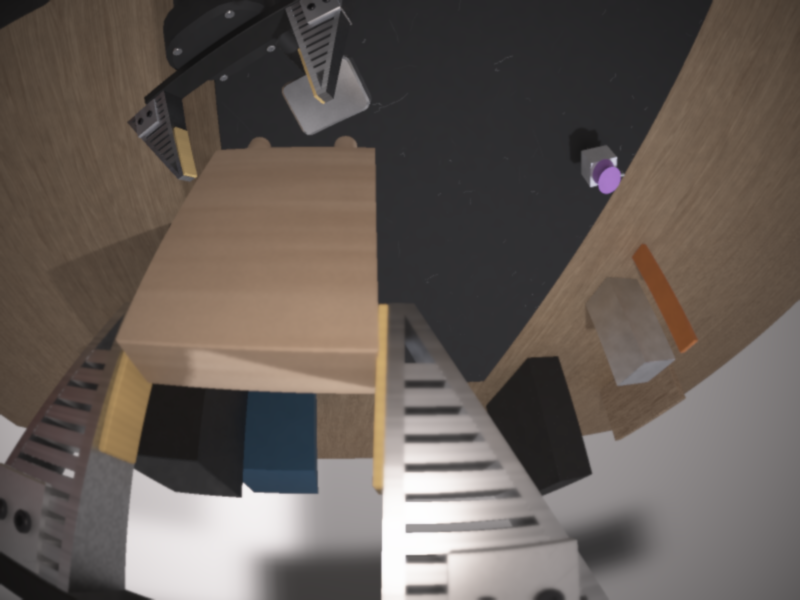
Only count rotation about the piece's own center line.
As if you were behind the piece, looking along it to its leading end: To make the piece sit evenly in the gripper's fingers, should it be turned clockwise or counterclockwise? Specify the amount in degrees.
Counterclockwise, 5.1°
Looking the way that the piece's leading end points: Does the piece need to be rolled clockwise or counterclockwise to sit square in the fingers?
Counterclockwise
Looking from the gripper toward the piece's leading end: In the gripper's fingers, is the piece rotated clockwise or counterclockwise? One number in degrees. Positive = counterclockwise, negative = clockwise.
-5.1
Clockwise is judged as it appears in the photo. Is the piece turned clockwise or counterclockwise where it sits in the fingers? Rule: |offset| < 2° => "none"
Clockwise
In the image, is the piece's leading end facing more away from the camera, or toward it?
Away
